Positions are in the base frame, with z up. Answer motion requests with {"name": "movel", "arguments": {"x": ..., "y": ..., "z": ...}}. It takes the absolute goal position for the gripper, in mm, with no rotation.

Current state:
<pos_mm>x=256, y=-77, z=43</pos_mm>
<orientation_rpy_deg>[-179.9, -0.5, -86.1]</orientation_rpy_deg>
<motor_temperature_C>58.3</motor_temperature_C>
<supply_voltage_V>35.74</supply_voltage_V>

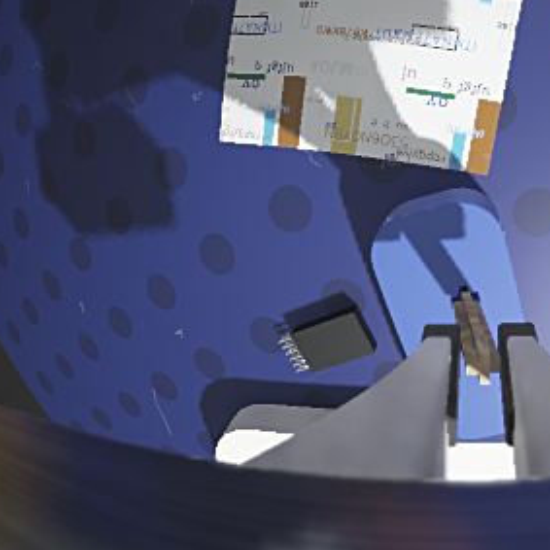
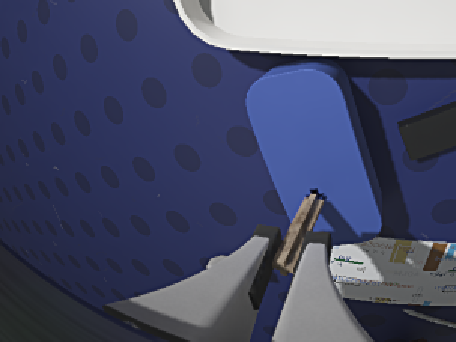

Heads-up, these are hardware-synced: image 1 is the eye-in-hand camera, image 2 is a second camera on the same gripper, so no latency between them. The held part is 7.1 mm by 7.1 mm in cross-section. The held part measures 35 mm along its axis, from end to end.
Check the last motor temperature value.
58.3 C

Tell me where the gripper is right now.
x=256, y=-77, z=43

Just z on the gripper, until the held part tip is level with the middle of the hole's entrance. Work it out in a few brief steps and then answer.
Now at x=256, y=-77, z=43
Move by x=0, y=0, z=-3
x: 256 + 0 = 256
y: -77 + 0 = -77
z: 43 - 3 = 40
Answer: {"name": "movel", "arguments": {"x": 256, "y": -77, "z": 40}}
